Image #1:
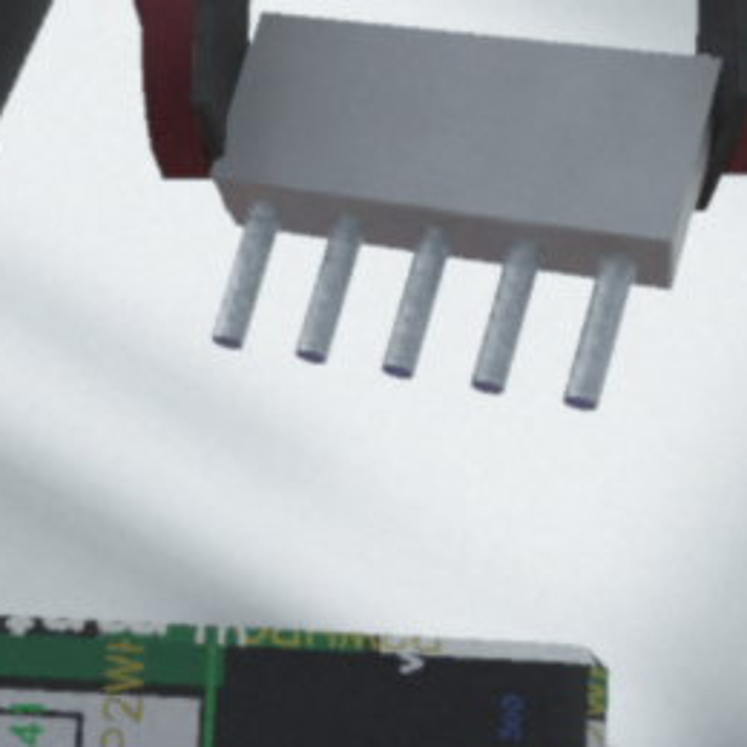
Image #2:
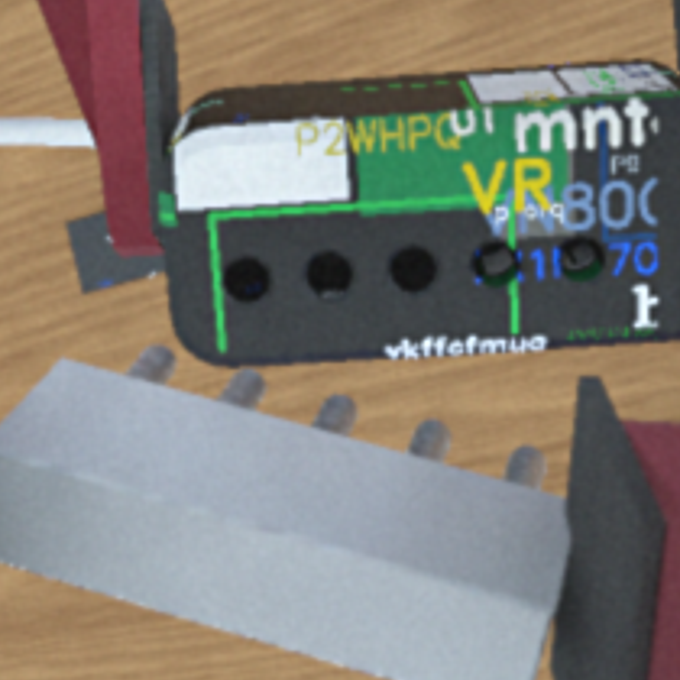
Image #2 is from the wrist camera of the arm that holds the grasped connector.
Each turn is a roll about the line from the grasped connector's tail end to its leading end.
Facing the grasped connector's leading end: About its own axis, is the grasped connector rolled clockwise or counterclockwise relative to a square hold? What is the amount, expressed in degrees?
8.0 degrees counterclockwise
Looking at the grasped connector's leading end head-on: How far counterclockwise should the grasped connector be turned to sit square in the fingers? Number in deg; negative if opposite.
-8.0
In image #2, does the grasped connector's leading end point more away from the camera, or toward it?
Away
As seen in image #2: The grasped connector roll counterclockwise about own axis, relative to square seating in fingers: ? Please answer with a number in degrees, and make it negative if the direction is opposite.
-8.0
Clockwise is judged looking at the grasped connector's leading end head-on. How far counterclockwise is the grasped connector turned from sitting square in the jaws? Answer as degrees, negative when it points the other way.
8.0
